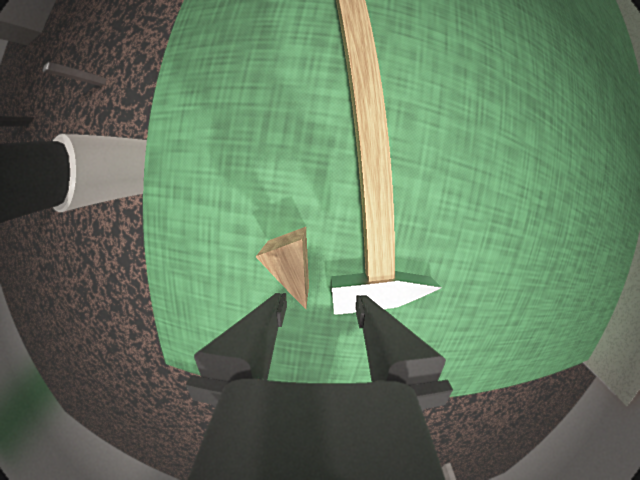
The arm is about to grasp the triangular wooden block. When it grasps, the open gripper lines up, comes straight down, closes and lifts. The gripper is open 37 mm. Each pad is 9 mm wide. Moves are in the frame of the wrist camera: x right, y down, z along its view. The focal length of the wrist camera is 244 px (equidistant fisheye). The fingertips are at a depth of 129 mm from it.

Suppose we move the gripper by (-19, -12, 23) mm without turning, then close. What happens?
The fingers miss it, and close on air.
